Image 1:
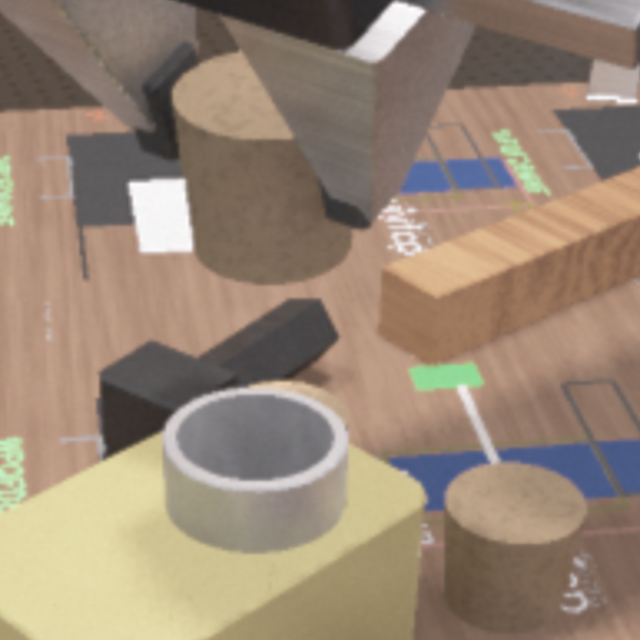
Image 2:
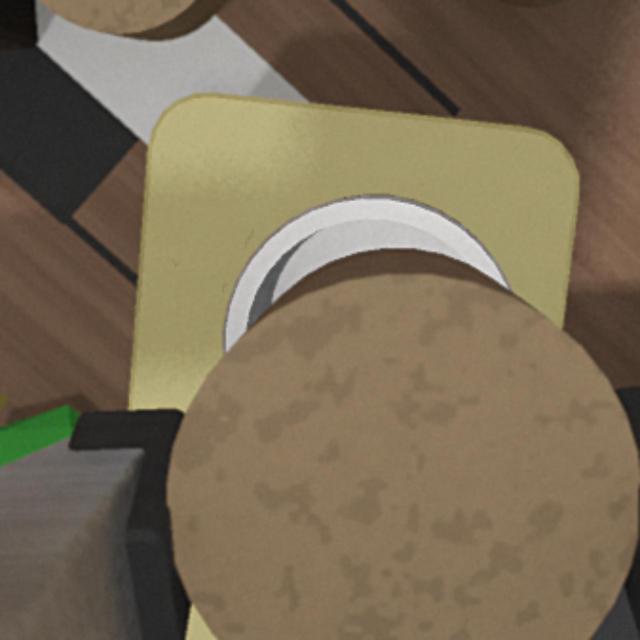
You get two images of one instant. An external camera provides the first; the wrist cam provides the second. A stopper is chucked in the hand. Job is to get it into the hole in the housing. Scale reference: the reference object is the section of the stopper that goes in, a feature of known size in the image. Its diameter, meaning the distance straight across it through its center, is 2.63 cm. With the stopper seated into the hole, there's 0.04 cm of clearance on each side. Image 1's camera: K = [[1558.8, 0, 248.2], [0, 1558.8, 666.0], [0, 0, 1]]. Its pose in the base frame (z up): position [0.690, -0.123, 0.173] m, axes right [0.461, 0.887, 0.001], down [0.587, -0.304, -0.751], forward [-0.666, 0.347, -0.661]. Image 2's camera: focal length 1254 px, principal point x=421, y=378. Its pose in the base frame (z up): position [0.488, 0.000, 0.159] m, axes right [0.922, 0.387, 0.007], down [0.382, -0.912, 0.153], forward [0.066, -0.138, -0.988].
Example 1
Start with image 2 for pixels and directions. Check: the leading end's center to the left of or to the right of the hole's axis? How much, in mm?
3.1 mm right
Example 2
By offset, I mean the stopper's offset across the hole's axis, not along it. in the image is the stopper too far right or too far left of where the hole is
too far right
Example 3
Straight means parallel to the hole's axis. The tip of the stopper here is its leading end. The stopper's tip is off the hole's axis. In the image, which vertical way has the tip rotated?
Up
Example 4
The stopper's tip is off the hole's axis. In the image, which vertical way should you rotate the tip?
Down
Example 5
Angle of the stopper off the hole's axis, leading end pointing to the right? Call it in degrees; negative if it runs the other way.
-2
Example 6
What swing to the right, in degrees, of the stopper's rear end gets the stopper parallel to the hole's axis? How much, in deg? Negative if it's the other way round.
-2
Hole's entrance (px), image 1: x=255, y=435
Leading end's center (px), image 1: x=271, y=241
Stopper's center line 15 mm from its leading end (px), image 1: x=270, y=150
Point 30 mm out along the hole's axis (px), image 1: x=256, y=274
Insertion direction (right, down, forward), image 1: [0.00, 0.75, 0.66]
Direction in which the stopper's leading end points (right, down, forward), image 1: [0.02, 0.69, 0.72]
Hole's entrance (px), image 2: x=372, y=346
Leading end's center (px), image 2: x=397, y=405
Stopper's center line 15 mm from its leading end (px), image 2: x=402, y=463
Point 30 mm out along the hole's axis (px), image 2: x=361, y=393
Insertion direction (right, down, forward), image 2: [-0.01, -0.15, 0.99]
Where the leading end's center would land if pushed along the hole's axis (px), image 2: x=401, y=345
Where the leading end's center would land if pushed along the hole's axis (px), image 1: x=269, y=441
